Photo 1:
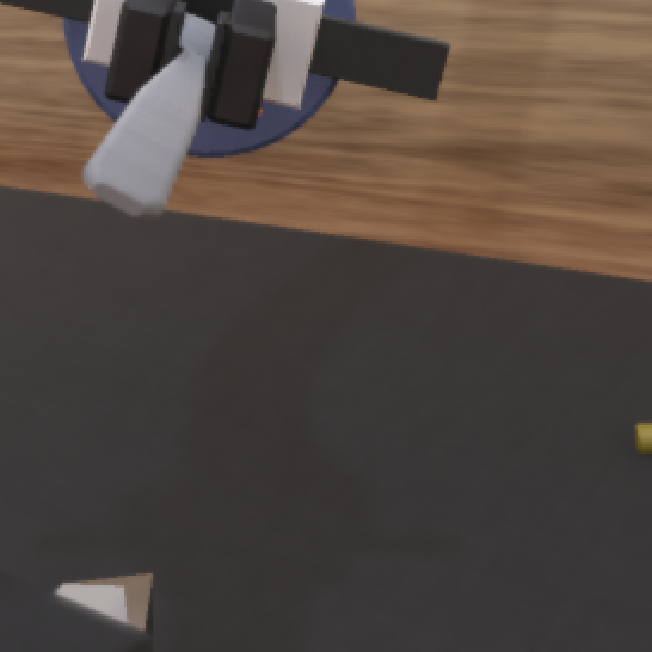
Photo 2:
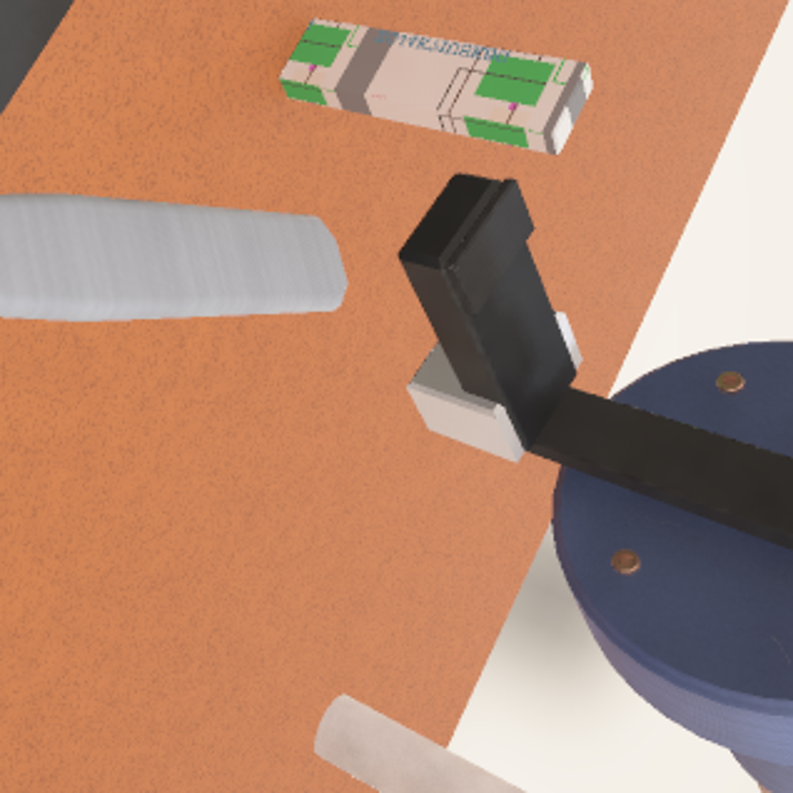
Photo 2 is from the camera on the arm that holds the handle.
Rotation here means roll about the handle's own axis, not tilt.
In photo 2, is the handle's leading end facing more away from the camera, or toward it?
away
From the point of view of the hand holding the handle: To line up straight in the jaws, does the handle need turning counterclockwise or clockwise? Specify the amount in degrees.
clockwise, 16°
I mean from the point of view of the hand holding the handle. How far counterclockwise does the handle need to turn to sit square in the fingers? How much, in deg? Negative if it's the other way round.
-16
